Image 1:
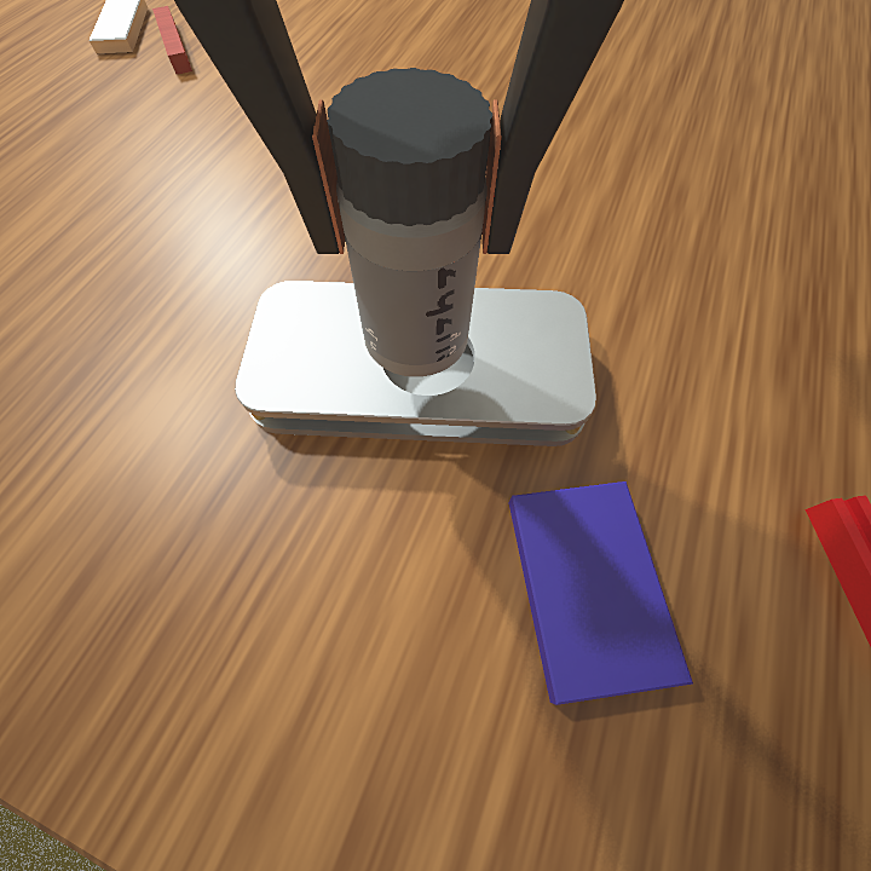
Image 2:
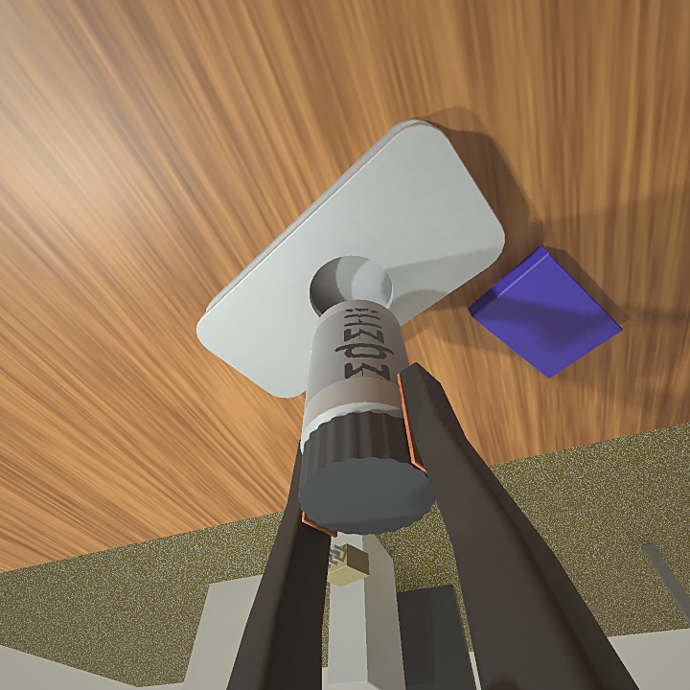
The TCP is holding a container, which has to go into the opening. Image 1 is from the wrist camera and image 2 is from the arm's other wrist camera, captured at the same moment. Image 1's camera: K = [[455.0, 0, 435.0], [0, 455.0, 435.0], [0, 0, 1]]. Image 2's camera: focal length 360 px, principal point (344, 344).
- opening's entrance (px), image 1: (428, 355)
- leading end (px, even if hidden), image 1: (416, 337)
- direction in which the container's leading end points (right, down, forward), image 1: [-0.02, 0.45, 0.89]
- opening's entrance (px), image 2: (351, 295)
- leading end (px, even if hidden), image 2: (357, 335)
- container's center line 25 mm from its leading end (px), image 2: (359, 381)
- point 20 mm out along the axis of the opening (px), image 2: (352, 323)
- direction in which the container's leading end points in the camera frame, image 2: [-0.01, -0.58, 0.81]
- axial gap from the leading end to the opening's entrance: 17.5 mm
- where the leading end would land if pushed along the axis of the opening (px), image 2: (355, 310)
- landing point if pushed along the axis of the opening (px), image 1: (418, 370)

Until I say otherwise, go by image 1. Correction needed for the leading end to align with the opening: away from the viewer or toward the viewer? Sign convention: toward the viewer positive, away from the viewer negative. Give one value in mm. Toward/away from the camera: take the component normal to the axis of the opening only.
-6.0

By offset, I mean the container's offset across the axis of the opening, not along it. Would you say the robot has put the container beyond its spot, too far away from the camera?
No

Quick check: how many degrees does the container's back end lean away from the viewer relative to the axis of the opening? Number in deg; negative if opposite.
+0.6

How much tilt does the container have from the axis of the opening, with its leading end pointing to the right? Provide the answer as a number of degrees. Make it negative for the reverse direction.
-1.2

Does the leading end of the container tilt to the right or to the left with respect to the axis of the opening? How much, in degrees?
1.2° left

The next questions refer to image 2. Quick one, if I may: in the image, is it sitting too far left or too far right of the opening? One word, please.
right

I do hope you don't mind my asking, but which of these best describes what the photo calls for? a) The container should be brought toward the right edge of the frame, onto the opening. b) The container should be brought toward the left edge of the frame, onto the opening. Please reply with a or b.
b
